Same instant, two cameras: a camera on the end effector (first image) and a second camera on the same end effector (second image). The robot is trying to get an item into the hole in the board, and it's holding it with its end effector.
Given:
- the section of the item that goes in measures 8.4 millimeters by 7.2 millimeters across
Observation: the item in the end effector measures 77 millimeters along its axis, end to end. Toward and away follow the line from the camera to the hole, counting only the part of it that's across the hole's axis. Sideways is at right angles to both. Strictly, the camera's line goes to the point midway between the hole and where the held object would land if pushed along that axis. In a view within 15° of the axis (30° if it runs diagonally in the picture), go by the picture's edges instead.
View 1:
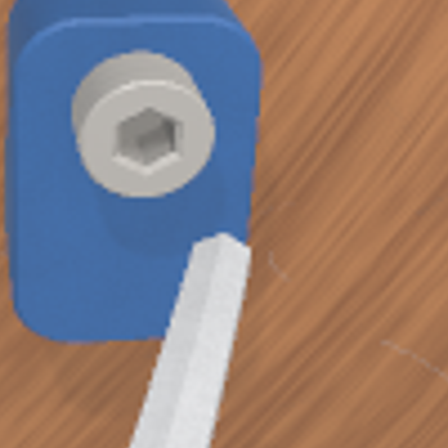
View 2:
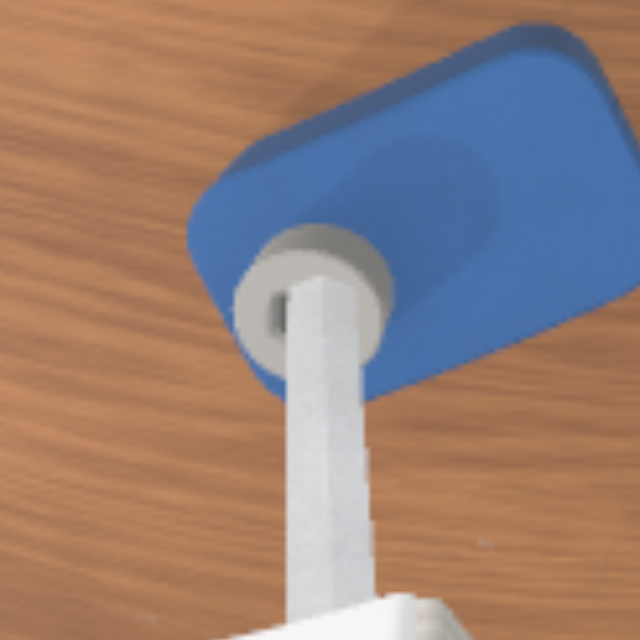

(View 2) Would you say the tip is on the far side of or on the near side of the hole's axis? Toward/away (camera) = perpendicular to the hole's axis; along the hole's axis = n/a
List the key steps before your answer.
View 2: tip at (320, 299), hole at (307, 319)
View 1: tip at (222, 256), hole at (148, 142)
Let g be the gap along the axis, d the offset away from view 2's camera, and s the offset to the right in view 2
s ≈ 0.4 mm
In view 2 it looks -2.7 mm out along the axis: 0.42 g + 0.91 d = -2.7
In view 1 it looks 18.1 mm out along the axis: 0.49 g - 0.81 d + 0.32 s = 18.1
Solving: g = 18.0 mm, d = -11.3 mm
Answer: Near side
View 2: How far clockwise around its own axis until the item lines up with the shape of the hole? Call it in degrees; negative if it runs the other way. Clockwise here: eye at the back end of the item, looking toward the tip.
0
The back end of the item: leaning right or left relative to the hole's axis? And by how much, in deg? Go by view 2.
Right, 16°
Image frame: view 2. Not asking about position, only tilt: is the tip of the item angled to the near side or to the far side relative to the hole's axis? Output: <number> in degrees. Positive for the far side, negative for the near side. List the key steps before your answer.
Tip at (320, 299)
30 mm back along its center line: (326, 498)
If it were straight, that would be at (264, 418)
The difference has a component of 60.2 px to the far side
At about 9.08 px/mm, that's 60.2 / 9.08 = 6.6 mm
Its back end leans asin(6.6 / 30) = 13° that way, so its tip points to the near side
Answer: -13
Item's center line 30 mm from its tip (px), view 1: (184, 400)
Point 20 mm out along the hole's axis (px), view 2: (276, 385)
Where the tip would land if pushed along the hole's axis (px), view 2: (344, 248)
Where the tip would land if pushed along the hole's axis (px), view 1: (194, 191)
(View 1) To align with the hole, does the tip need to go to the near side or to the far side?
Near side
